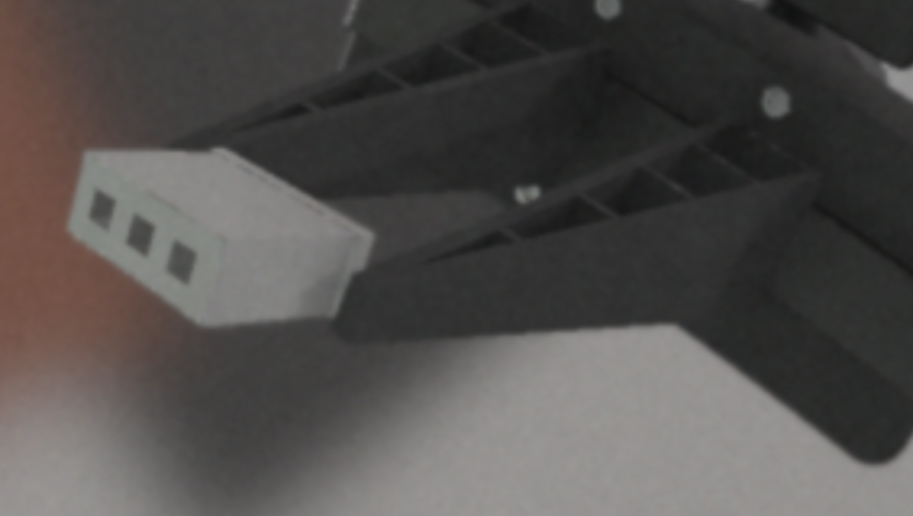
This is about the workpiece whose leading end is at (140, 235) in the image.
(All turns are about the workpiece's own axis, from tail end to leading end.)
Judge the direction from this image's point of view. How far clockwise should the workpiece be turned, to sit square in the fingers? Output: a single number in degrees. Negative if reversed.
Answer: 7
